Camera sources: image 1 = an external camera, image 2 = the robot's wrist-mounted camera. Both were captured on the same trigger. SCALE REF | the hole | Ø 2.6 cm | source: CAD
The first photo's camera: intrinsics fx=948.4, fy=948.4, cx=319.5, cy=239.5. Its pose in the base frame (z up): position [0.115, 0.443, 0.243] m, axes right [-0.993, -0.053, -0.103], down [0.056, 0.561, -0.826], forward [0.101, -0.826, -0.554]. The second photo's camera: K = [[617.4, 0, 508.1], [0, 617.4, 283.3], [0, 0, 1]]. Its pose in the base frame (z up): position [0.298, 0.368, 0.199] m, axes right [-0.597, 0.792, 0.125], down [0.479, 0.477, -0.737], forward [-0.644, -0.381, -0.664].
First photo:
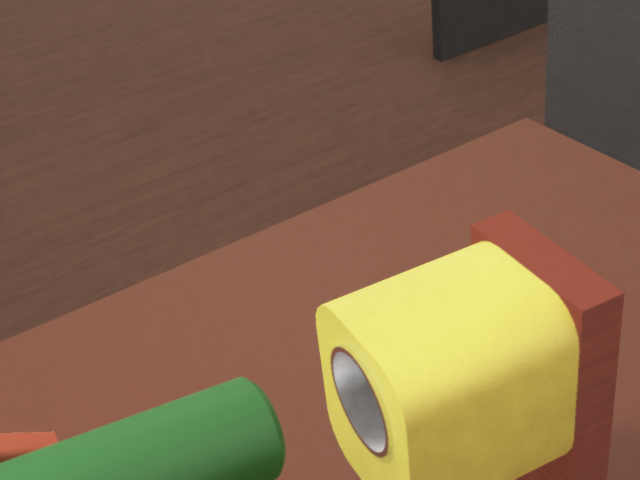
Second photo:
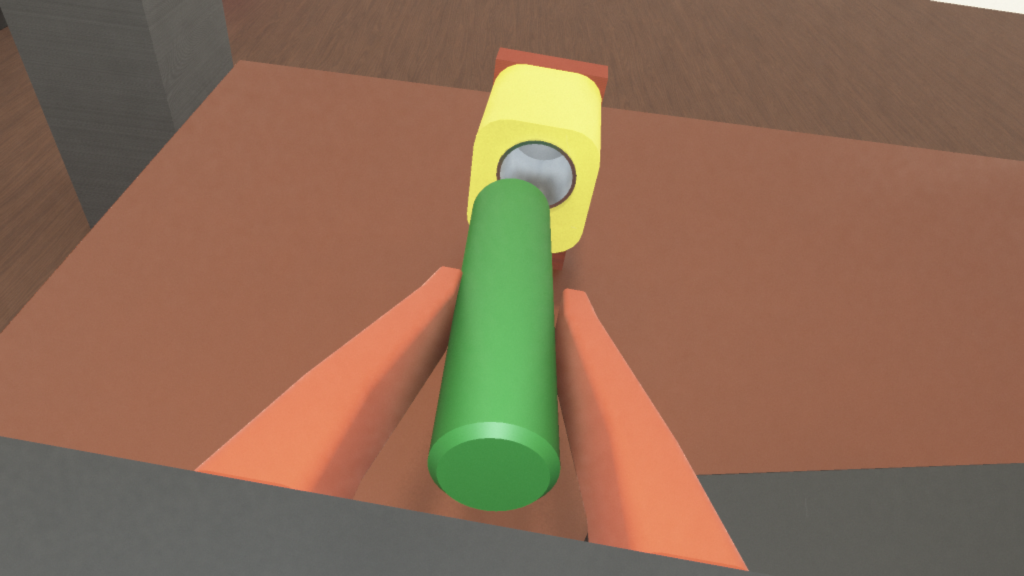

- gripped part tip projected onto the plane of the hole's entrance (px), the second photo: [518, 175]
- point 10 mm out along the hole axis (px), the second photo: [533, 191]
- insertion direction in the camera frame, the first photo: [0.89, -0.33, 0.33]
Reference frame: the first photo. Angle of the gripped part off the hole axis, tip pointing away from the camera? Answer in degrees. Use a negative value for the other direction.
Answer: 8
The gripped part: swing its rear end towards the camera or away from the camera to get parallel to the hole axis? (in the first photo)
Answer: away
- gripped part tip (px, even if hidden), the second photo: [511, 211]
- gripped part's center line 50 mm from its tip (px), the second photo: [505, 300]
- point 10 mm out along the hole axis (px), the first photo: [321, 417]
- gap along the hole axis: 23 mm
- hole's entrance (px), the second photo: [536, 176]
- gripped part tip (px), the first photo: [263, 425]
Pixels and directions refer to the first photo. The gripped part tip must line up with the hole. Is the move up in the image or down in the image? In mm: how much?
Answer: down, 4 mm
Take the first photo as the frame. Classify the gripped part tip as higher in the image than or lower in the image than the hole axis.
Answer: higher
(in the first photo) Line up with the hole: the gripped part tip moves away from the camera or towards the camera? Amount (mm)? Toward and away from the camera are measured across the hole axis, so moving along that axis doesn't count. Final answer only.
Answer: towards, 5 mm
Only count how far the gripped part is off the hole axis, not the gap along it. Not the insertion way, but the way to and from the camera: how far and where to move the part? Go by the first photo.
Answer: 5 mm closer to the camera
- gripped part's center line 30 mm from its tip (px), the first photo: [147, 470]
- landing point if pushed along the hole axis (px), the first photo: [346, 389]
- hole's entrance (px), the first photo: [358, 401]
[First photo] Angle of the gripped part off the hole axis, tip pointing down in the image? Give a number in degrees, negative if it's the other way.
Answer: 2
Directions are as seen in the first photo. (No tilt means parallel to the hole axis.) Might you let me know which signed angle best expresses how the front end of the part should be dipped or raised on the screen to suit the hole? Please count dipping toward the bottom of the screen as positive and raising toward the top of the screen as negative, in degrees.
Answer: -2°
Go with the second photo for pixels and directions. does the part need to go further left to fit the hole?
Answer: no
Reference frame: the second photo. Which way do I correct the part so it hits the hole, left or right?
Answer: right
